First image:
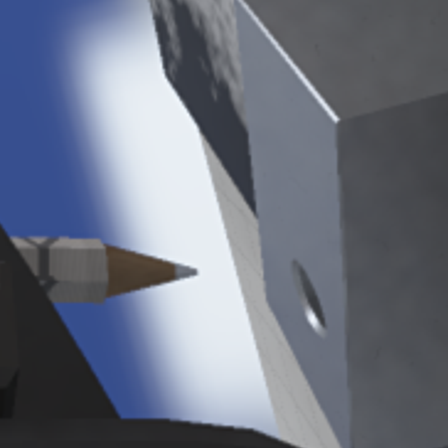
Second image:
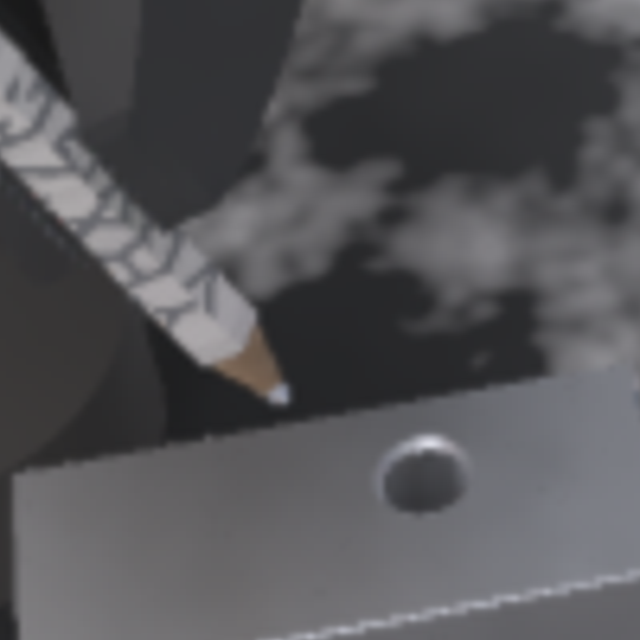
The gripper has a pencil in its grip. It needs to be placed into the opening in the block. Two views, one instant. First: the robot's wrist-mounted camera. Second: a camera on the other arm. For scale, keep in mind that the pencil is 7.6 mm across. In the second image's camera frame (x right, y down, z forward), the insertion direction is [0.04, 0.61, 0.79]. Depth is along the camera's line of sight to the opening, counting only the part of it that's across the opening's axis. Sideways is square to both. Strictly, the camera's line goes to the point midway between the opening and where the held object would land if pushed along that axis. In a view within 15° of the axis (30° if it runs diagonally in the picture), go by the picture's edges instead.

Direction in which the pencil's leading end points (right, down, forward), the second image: [0.32, 0.47, 0.83]
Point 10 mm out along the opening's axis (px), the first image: (238, 317)

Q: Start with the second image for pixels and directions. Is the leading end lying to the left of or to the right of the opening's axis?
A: Left

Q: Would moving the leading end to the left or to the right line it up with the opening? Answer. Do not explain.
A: Right
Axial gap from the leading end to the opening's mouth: 1.46 cm
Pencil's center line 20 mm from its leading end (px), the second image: (179, 286)

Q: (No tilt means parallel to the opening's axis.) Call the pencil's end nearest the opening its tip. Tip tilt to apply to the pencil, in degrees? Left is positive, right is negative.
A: +17.6°

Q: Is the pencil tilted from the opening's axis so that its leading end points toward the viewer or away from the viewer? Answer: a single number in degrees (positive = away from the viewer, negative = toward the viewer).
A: 2.6
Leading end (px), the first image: (197, 272)
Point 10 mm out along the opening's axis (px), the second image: (406, 411)
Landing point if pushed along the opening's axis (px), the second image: (315, 496)
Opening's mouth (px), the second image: (423, 476)
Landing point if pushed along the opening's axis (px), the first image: (304, 243)
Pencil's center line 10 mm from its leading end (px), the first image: (122, 270)
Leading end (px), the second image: (286, 400)
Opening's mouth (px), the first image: (308, 297)

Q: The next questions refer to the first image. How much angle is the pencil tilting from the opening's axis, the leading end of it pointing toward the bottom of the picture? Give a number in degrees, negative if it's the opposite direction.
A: 13.5

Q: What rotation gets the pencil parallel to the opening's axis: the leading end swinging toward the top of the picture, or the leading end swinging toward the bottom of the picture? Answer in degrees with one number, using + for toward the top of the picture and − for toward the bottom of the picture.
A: 13.5
